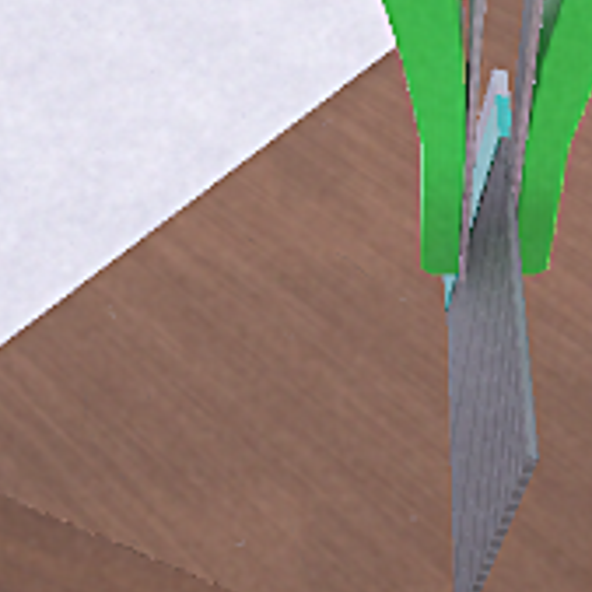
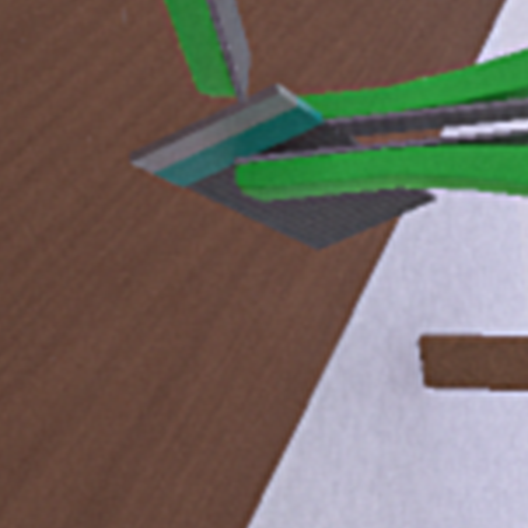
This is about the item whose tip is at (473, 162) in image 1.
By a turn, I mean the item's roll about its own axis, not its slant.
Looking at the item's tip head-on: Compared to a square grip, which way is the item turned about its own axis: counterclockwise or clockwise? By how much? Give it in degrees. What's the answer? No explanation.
Counterclockwise, 12 degrees

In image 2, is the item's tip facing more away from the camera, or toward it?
Toward

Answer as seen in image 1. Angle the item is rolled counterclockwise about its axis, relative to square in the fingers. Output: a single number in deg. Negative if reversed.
-12

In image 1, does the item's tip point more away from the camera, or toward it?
Away
